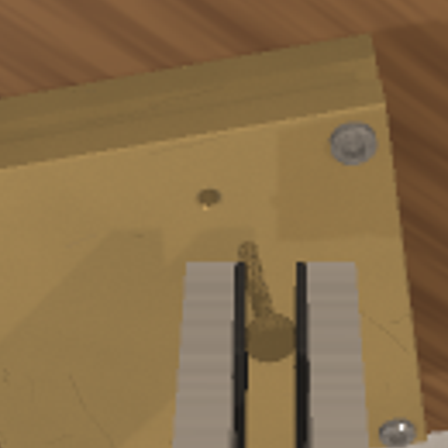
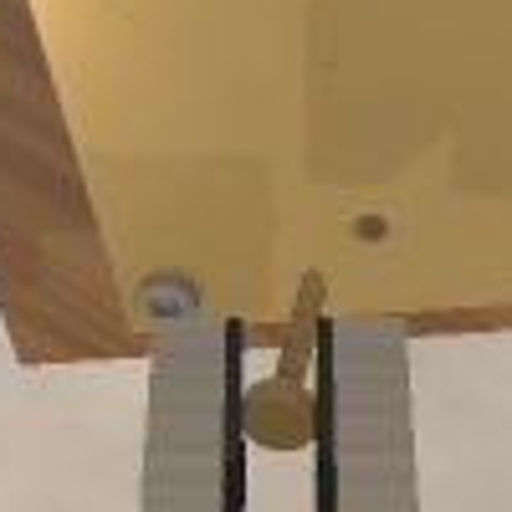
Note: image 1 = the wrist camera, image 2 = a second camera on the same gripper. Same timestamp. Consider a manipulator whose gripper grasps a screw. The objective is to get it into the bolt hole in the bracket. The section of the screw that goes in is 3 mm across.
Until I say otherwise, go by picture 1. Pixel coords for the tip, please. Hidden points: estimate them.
[246, 247]
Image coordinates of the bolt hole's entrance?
[209, 199]
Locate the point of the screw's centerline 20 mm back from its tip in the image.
[272, 345]
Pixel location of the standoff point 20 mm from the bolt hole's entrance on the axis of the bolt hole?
[212, 292]
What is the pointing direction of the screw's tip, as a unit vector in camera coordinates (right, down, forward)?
[-0.18, -0.67, 0.72]
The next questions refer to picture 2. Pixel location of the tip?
[316, 278]
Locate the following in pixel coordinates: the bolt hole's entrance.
[370, 231]
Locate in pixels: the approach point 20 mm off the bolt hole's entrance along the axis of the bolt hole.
[365, 369]
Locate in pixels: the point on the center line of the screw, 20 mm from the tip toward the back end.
[276, 425]
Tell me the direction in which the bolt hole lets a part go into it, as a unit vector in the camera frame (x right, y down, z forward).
[0.07, -0.69, 0.72]
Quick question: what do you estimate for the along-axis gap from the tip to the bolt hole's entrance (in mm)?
9 mm
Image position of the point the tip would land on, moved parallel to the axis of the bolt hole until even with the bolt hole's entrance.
[320, 217]
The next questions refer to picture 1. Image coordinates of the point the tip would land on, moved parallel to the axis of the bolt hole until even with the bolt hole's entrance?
[243, 206]
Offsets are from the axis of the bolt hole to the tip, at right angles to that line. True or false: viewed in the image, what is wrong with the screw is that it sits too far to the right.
True
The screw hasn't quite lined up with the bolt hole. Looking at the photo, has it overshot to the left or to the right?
It has overshot to the right.
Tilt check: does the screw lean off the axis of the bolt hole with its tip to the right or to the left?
left
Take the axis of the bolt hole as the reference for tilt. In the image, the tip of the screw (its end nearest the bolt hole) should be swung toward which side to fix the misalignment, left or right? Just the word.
right
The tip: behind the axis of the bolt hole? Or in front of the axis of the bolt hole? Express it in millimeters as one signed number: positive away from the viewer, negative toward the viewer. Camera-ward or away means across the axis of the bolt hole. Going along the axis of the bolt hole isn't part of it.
2
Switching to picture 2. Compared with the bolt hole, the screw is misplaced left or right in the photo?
Left
